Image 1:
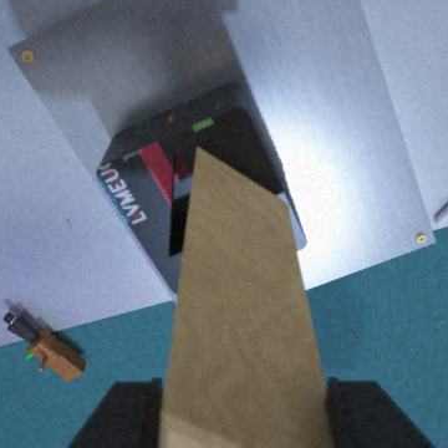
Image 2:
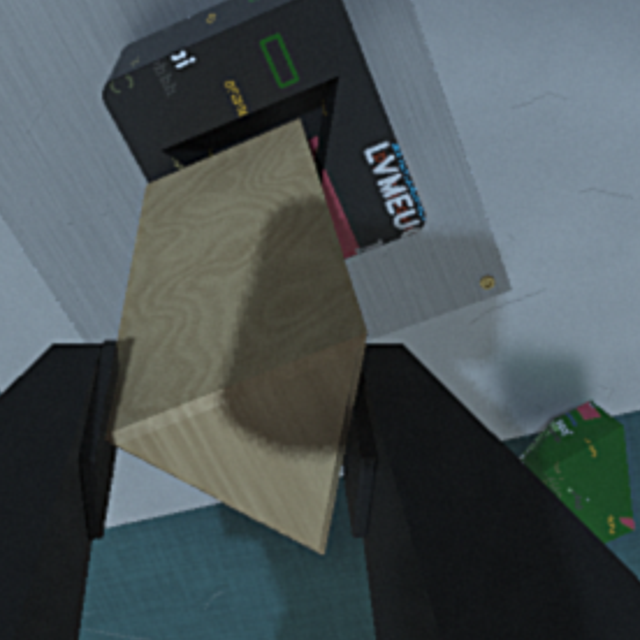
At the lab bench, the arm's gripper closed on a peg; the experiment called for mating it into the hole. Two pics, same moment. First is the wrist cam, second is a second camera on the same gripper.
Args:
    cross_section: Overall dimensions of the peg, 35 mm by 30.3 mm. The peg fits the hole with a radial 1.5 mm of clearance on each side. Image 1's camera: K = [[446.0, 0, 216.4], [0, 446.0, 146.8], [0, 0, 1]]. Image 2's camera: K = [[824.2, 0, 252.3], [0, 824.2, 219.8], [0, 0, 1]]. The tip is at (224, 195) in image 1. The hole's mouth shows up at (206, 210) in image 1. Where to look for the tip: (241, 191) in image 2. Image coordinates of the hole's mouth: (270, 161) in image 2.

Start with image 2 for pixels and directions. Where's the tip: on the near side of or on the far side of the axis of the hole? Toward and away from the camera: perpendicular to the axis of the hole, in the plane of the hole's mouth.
far side

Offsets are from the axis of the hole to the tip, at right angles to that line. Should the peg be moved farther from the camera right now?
No

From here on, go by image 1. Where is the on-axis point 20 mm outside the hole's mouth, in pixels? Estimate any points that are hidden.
(206, 248)

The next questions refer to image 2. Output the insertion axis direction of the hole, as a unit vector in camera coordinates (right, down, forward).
[0.00, -0.47, 0.88]

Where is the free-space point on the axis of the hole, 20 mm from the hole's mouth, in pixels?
(272, 203)

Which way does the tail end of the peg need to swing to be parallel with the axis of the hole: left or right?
left

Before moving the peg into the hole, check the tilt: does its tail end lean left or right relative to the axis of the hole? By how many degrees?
3 deg right

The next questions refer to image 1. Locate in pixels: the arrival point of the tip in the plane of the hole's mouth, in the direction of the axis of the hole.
(224, 193)

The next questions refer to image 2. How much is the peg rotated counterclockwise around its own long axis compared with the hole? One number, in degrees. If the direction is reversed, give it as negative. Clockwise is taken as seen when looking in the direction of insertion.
0

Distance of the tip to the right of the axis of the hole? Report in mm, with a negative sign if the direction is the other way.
-6.2

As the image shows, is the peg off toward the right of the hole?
No

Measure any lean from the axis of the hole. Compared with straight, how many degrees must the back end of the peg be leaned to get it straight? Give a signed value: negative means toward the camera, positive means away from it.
+3°

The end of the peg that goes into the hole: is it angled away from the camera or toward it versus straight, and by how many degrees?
Away from the camera, 3°

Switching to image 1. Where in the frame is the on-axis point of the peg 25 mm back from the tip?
(224, 246)

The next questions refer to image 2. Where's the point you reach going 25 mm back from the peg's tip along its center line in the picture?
(245, 242)

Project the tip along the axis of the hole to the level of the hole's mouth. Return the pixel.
(241, 188)

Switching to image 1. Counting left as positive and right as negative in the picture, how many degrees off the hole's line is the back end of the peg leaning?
3°

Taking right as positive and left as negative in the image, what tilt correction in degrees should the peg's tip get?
-3°
